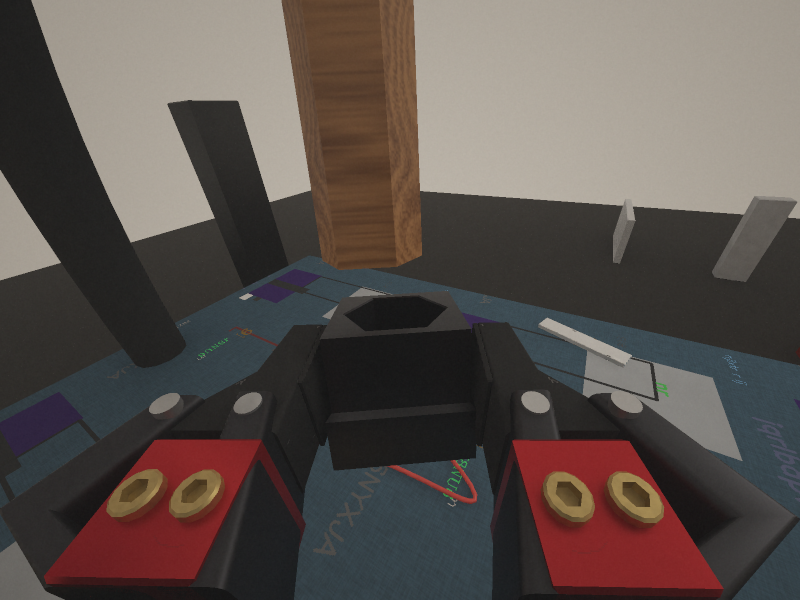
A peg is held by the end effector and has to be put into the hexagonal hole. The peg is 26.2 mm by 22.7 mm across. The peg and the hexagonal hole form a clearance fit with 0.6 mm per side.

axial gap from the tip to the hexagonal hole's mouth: 14.0 mm
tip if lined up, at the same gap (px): x=392, y=258
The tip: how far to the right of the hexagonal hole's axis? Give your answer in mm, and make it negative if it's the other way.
-5.0
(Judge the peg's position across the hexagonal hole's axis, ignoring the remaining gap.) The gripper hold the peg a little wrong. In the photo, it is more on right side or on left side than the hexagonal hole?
Left side
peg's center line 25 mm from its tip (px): x=362, y=151
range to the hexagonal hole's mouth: 7.9 cm
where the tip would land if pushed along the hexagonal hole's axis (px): x=377, y=308
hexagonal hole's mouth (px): x=395, y=310
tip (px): x=372, y=257
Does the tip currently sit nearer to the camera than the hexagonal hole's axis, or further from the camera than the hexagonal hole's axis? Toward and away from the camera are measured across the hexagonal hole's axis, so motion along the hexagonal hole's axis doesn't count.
further
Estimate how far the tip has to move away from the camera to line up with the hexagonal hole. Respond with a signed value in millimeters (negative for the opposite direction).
-3.3
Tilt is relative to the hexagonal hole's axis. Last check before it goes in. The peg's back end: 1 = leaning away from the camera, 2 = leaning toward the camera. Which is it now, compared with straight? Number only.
2
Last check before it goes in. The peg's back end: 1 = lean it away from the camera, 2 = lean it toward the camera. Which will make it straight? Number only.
1
